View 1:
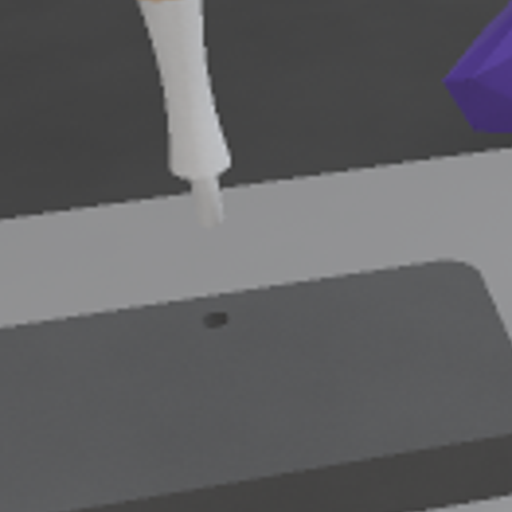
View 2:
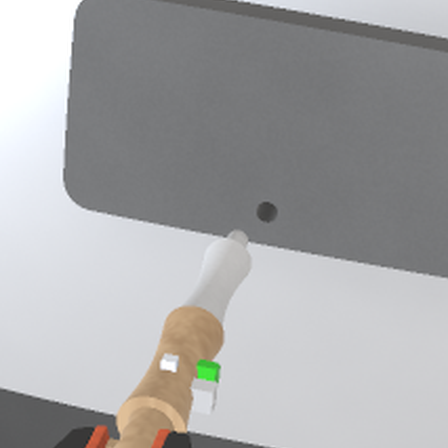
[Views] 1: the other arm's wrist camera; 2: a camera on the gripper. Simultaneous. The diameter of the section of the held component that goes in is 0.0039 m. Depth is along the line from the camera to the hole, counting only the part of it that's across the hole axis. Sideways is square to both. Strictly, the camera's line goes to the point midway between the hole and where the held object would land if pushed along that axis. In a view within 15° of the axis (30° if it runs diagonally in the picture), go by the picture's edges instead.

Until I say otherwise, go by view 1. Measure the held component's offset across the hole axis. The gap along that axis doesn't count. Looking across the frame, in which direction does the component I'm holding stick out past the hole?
To the right.
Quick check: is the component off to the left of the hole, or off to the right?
It's off to the right.
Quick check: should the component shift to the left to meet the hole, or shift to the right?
It should shift to the left.
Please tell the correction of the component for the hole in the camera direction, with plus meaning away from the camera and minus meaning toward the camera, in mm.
+2.4 mm
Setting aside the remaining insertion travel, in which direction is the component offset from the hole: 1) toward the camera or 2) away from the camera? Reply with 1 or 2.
1
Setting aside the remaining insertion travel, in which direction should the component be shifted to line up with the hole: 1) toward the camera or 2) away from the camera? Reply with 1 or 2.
2
